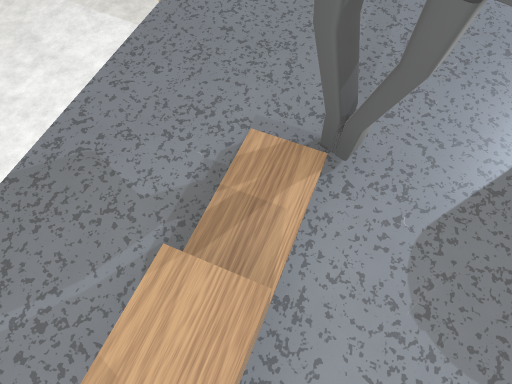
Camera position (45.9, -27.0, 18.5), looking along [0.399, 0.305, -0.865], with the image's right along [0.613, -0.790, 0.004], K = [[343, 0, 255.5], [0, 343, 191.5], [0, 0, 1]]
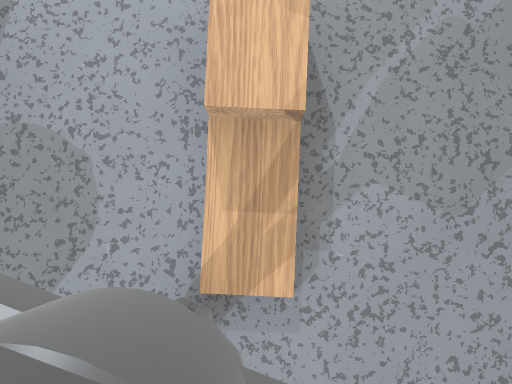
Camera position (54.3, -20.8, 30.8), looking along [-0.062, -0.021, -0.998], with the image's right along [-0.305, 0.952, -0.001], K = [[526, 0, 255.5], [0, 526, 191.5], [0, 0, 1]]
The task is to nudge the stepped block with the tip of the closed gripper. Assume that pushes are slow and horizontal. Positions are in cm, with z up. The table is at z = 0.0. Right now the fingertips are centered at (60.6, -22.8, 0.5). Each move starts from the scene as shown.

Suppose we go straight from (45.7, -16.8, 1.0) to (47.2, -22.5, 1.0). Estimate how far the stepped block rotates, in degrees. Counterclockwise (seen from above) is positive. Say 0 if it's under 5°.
6

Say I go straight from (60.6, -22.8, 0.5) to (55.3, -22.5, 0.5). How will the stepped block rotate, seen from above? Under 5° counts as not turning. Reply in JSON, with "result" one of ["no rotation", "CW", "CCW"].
{"result": "no rotation"}

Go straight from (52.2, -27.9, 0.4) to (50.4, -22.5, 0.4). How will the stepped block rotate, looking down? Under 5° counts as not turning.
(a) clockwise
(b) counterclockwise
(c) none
b

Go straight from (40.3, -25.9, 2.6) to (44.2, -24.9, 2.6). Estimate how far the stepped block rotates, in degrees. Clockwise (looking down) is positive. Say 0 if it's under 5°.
0

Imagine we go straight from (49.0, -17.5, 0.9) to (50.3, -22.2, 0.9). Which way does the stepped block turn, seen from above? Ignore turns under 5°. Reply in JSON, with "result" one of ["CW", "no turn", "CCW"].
{"result": "CW"}

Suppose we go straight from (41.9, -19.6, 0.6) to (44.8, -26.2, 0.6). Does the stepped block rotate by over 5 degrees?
Yes

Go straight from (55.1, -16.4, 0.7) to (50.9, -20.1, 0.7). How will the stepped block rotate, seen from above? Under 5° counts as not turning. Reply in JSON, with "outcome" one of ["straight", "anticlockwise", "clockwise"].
{"outcome": "clockwise"}

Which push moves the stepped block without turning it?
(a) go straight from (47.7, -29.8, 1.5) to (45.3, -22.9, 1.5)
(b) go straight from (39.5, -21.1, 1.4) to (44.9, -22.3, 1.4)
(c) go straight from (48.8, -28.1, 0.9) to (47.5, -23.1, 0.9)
(b)

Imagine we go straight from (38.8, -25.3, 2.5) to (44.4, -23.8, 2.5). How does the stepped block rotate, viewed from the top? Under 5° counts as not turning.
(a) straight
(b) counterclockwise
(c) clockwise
a
